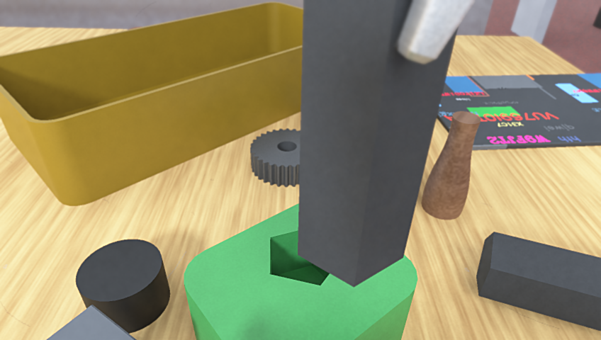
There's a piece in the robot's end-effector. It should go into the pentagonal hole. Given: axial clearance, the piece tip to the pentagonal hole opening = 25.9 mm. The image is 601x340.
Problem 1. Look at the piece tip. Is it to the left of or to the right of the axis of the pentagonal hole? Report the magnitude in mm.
Right, 12.8 mm
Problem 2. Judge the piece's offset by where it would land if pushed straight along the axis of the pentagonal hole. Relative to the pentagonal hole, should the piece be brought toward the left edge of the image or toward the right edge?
It should be brought toward the left edge.
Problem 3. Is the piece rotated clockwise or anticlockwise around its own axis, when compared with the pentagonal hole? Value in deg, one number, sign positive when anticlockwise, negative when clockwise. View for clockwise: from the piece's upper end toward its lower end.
-22.1
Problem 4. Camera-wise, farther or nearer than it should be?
Nearer
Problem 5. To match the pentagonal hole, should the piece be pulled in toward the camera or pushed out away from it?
Pushed out
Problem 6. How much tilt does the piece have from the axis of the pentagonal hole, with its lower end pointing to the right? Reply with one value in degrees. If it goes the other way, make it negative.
0.0
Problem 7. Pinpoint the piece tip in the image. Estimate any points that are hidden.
(349, 243)
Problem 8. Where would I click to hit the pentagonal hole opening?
(303, 254)
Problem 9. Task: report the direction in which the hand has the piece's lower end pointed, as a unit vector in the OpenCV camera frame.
[-0.02, 0.82, 0.57]
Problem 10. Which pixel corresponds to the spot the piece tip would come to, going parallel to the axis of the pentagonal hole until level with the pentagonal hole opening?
(341, 306)
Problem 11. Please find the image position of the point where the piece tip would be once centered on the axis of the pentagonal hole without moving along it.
(306, 193)
